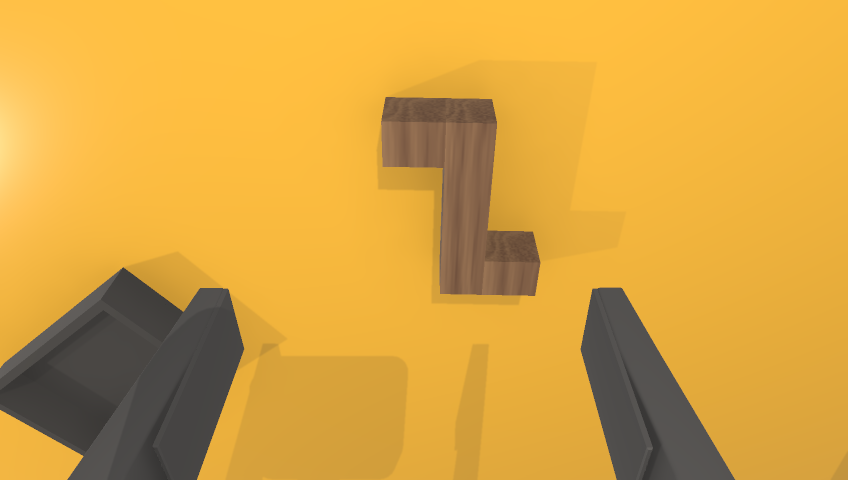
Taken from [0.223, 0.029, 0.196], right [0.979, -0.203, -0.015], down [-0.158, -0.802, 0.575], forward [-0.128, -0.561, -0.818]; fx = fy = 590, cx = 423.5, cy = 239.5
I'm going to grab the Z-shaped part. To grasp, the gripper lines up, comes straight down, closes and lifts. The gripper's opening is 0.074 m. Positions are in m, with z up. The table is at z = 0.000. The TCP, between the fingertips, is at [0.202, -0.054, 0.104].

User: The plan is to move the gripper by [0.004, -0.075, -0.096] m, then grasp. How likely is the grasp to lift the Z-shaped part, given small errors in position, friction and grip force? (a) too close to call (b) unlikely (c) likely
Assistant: b

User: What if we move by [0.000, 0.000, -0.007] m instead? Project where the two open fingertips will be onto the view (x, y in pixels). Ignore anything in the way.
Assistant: [245, 299] and [579, 299]

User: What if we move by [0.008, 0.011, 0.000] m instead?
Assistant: [251, 273] and [622, 273]

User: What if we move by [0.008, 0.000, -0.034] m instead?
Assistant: [300, 226] and [589, 225]

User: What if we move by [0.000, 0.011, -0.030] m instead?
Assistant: [253, 200] and [557, 199]

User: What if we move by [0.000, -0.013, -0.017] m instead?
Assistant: [276, 311] and [574, 311]

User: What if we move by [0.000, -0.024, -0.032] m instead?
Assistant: [300, 303] and [566, 303]
